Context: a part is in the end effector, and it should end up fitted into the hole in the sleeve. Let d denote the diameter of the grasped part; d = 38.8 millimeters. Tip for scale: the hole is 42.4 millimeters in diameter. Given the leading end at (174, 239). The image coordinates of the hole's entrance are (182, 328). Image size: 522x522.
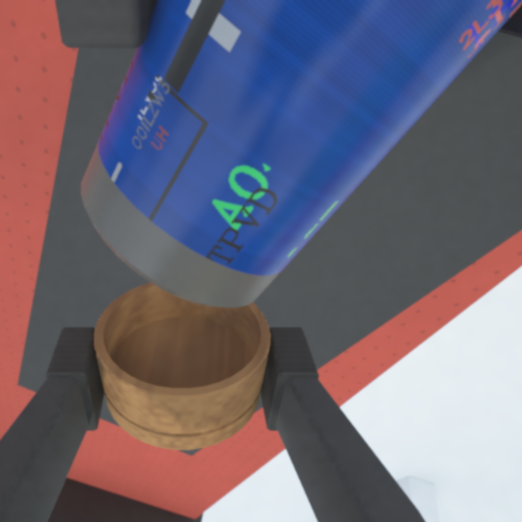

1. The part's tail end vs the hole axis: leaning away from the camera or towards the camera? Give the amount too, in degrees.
Towards, 1 degree

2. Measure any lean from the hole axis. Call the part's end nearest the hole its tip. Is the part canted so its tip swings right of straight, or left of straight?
Left

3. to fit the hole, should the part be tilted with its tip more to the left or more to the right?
right

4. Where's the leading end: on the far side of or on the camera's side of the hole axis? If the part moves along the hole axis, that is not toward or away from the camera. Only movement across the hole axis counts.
Camera's side

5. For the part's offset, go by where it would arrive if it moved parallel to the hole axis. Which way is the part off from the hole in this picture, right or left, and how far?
Left, 1 mm

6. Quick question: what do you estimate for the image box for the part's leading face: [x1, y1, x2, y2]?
[88, 180, 247, 306]

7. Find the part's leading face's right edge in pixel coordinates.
(247, 276)

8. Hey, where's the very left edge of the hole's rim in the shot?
(103, 329)

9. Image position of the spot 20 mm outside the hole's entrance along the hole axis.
(181, 265)

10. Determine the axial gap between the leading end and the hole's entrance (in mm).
34 mm

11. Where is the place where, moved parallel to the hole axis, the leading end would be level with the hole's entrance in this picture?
(176, 361)
